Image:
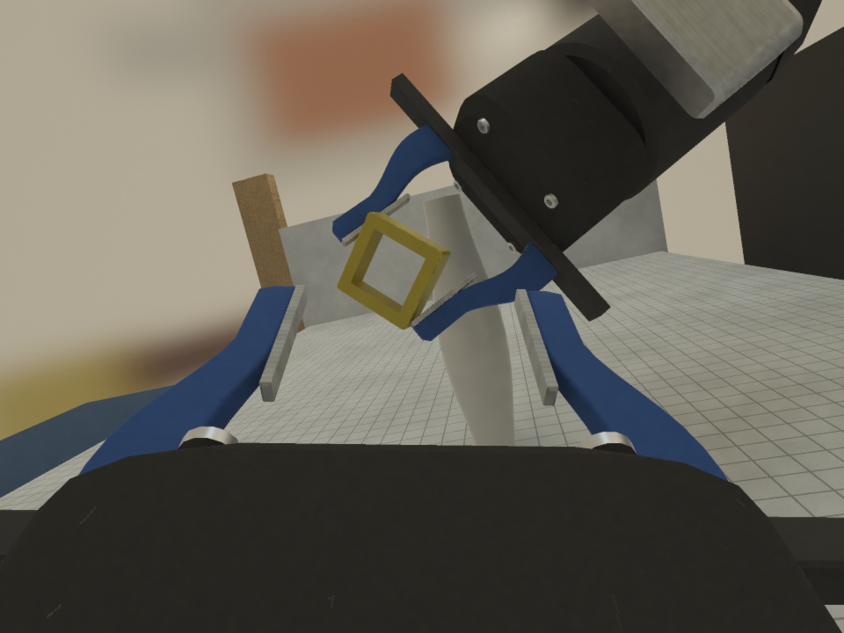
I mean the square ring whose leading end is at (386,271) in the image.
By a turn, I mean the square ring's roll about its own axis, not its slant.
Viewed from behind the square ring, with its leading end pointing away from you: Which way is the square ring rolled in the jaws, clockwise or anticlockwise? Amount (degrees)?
clockwise, 20.0 degrees
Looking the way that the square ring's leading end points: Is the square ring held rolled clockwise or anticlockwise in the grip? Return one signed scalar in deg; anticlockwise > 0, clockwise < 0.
-20.0
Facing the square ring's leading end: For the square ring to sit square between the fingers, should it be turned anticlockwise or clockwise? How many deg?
clockwise, 20.0 degrees
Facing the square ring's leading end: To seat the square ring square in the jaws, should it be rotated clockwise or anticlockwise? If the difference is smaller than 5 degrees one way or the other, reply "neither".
clockwise
